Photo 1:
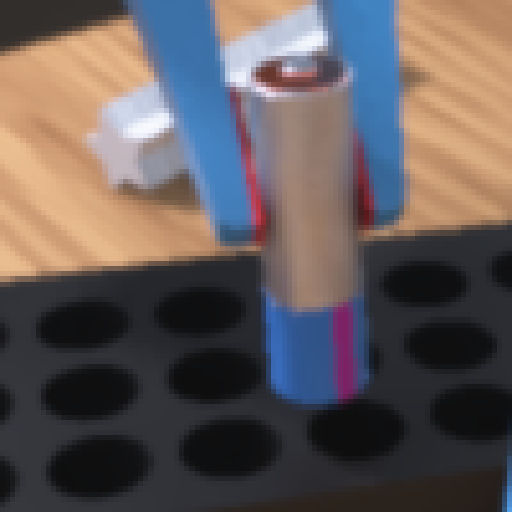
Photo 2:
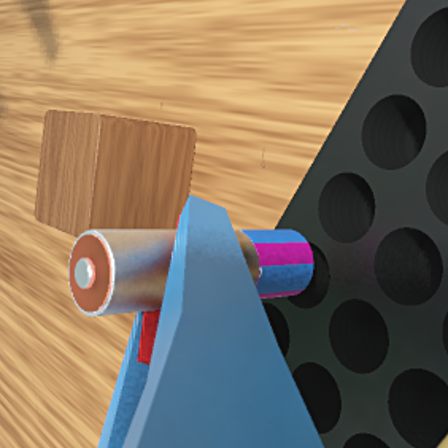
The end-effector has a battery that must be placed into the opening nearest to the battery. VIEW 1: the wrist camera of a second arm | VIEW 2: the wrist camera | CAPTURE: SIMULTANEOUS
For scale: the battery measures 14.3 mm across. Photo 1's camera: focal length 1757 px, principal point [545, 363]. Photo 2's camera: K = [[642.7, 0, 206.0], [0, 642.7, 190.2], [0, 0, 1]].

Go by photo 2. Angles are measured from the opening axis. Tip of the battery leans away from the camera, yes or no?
Yes
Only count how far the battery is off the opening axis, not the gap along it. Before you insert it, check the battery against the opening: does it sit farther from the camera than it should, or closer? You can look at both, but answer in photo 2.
Closer
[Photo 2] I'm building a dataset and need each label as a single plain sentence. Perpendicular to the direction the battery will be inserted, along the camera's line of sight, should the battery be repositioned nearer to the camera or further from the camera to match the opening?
It should be repositioned further from the camera.
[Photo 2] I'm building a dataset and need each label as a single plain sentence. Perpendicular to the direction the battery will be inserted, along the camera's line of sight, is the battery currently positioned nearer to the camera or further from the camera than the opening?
It is positioned nearer to the camera.
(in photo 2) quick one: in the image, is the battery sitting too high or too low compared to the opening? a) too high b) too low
a
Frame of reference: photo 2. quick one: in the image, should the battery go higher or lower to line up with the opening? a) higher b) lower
b
